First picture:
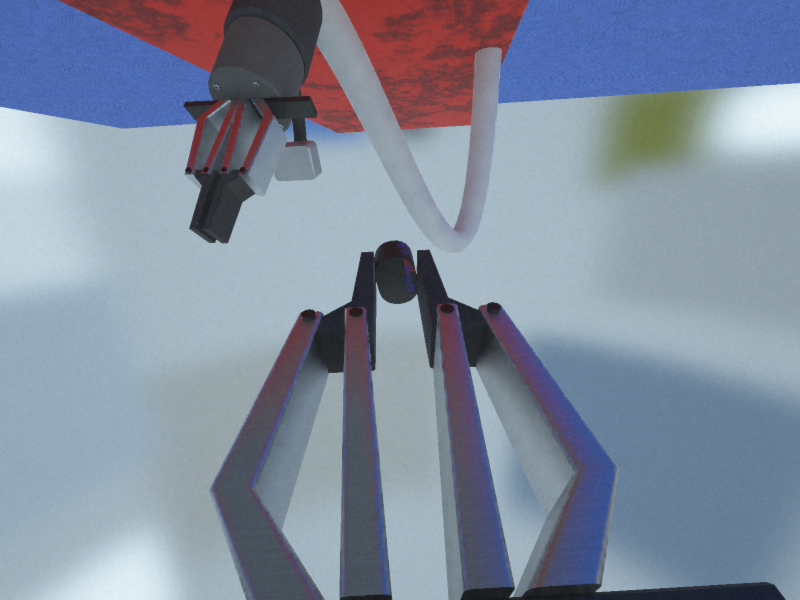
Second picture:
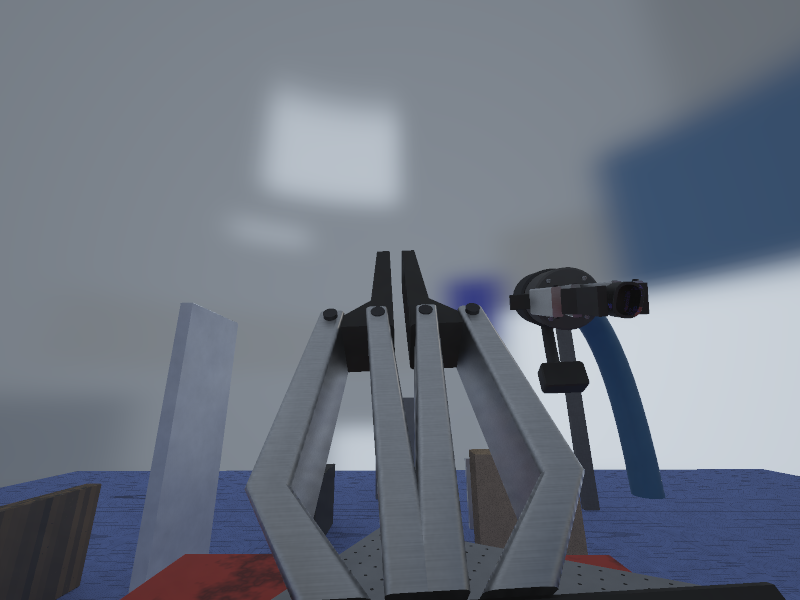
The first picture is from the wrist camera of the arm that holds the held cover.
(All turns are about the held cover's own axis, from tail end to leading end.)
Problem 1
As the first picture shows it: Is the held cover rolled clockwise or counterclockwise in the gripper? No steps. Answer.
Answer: Counterclockwise
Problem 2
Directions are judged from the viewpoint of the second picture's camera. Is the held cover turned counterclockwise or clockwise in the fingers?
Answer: Clockwise
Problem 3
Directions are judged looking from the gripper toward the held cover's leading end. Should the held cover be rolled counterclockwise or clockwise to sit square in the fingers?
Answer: Clockwise
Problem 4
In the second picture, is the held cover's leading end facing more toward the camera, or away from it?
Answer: Toward
